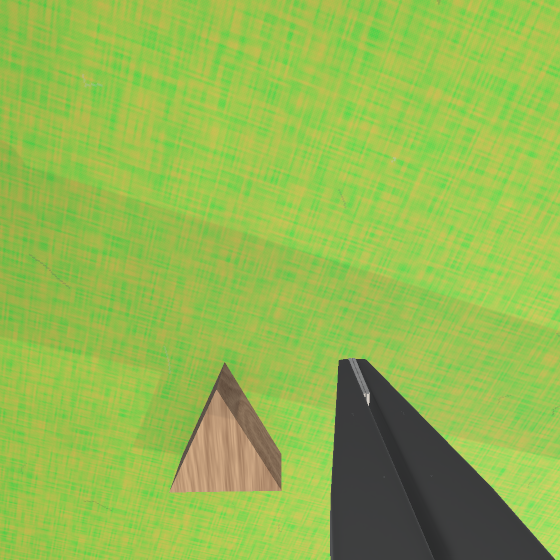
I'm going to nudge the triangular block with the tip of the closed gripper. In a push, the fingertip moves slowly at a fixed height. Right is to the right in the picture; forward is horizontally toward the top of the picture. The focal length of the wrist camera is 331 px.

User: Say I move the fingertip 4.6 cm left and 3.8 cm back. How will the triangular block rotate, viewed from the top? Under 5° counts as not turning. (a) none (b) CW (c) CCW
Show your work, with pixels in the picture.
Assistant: The push goes from [351, 364] to [230, 448].
In the picture, it goes mostly left.
The center of mass is at [226, 441]. Projected to the push's height, it's at [224, 451].
The push's line passes through the center of mass.
Pushing left, through the center of mass, slides it with almost no turn.
Answer: a

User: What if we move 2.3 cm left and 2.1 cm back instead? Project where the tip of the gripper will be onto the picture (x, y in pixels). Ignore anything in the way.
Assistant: [288, 412]

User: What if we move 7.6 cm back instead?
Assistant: [341, 519]

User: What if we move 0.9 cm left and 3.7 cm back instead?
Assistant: [321, 446]
